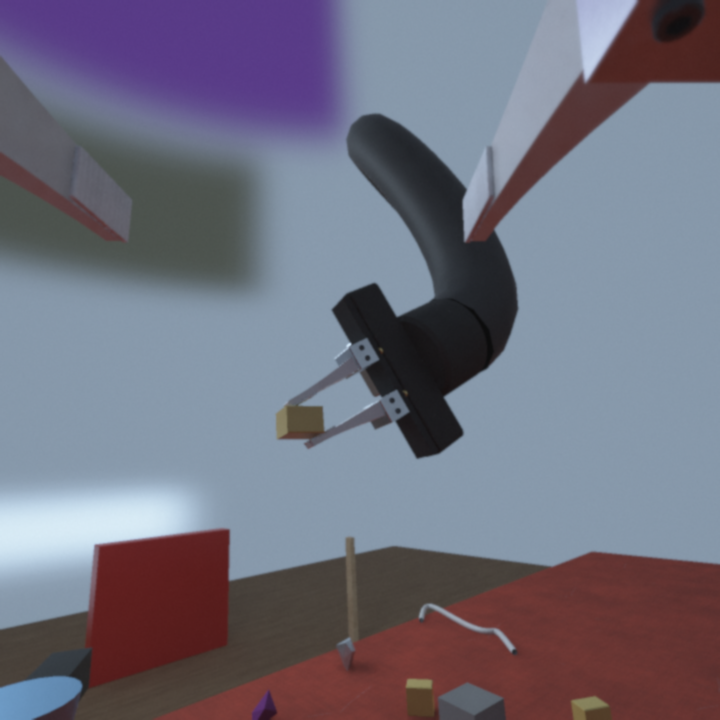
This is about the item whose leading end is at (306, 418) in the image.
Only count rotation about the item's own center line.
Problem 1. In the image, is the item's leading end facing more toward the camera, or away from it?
Toward
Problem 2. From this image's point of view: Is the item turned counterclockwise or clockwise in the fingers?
Clockwise
